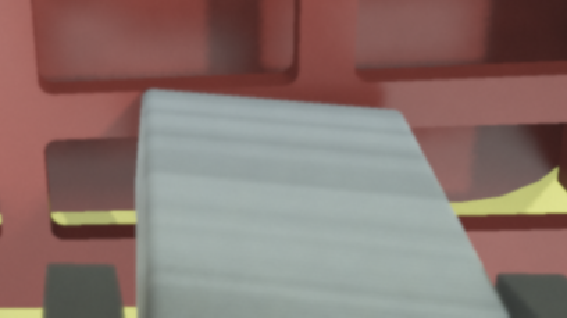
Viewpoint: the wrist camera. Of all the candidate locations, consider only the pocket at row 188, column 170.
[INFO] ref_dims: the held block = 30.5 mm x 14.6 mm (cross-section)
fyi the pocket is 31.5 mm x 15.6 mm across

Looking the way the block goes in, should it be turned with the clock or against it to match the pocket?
Against it
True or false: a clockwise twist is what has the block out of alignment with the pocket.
True
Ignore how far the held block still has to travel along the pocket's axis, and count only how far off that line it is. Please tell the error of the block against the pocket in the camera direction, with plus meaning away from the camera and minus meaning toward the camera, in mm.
-4.0 mm
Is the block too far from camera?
No
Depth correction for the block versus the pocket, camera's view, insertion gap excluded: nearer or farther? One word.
farther
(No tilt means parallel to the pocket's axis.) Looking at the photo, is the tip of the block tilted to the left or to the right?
To the right.
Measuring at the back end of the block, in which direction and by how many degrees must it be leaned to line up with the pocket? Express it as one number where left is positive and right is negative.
-3°
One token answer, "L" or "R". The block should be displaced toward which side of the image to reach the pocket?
L
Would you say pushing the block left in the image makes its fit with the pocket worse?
No
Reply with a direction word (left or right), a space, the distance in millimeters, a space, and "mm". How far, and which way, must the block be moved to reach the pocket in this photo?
left 12.5 mm
